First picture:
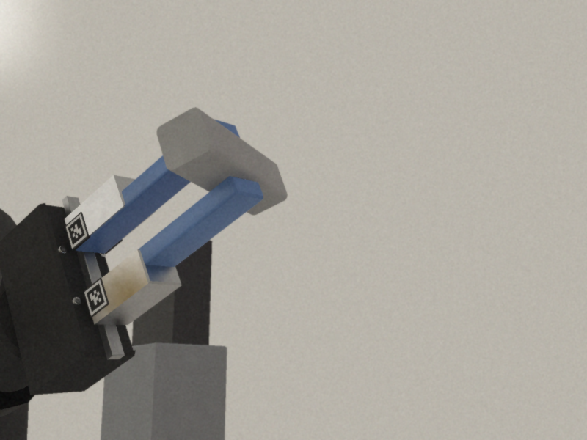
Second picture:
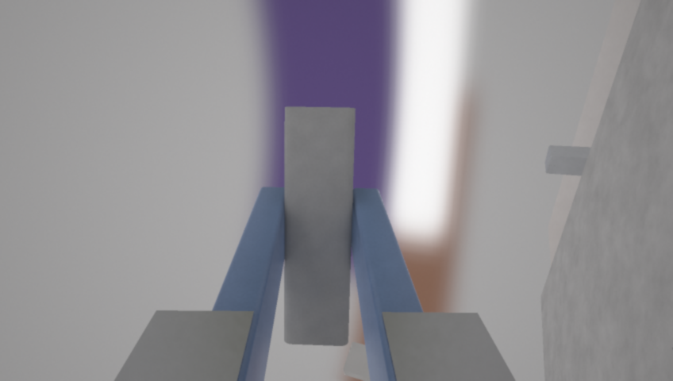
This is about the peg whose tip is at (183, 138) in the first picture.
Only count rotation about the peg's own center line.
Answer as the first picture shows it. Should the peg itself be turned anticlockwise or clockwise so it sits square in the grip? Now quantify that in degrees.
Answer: Anticlockwise, 3 degrees
